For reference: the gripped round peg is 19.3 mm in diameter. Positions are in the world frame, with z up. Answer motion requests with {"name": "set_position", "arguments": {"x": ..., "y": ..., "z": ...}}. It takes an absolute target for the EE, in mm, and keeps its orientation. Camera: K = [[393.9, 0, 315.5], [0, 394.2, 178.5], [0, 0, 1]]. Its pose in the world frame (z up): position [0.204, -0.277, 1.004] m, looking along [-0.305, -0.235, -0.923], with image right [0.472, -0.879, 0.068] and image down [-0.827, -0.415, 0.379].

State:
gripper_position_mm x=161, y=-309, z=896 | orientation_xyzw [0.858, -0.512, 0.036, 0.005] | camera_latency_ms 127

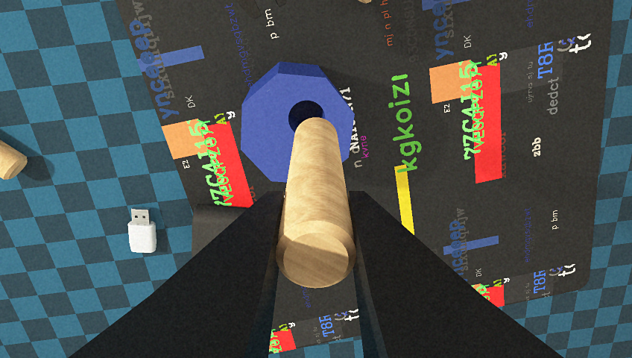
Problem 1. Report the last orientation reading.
[0.858, -0.512, 0.036, 0.005]
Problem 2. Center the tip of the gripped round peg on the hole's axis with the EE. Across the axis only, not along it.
{"name": "set_position", "arguments": {"x": 160, "y": -307, "z": 896}}
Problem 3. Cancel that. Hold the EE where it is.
{"name": "set_position", "arguments": {"x": 161, "y": -309, "z": 896}}
